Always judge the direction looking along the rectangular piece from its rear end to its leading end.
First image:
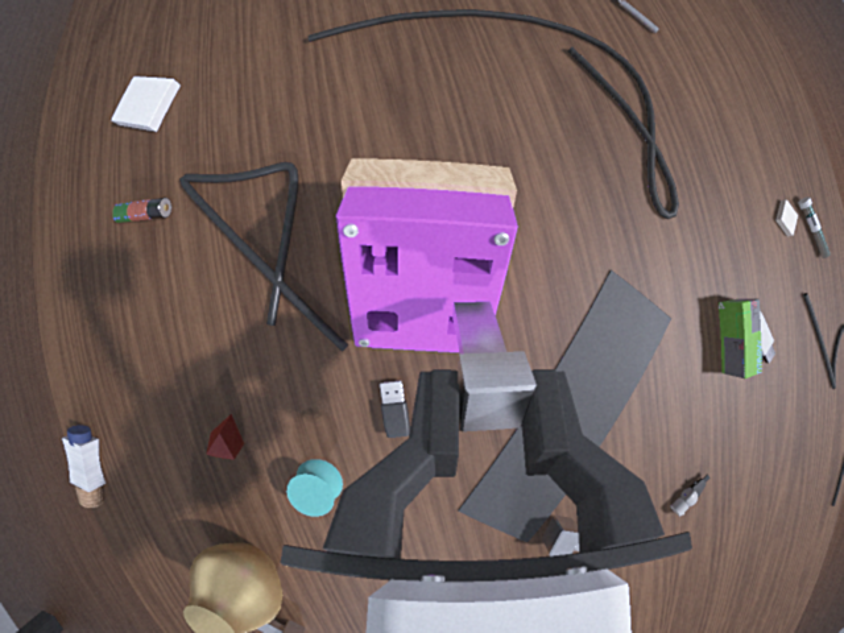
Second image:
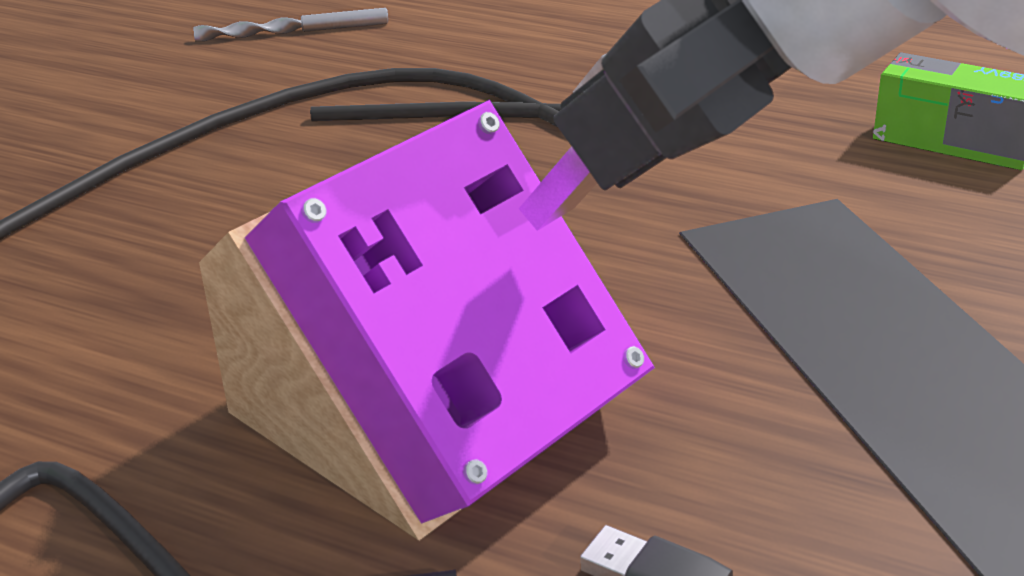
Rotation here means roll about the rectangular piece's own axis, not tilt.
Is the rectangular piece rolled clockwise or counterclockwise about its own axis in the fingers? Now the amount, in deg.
2° clockwise
